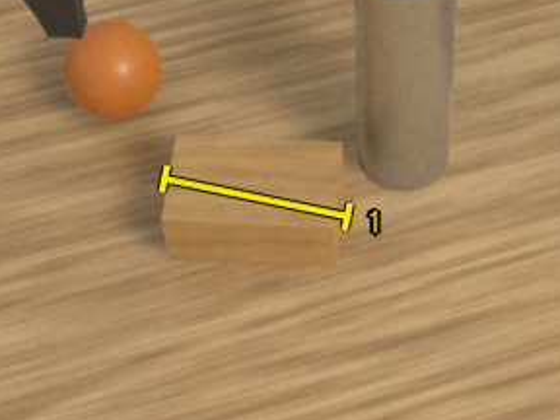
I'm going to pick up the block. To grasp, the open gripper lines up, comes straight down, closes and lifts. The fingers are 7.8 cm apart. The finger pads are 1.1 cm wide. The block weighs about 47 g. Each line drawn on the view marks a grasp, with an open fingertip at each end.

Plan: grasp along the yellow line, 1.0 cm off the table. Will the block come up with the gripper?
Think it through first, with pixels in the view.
Open fingertips: (164, 178) and (347, 216)
Way in: clear.
The fingers overlap it by 1.6 cm from their tips.
Width at the pads: 7.0 cm
Once gripped, the pads press on it about 10° from head-on.
Weight: about 47 g
Center of mass: (255, 201), 0.4 cm horizontally from the middle of where it's gripped
The pads can hold that.
Answer: Yes.
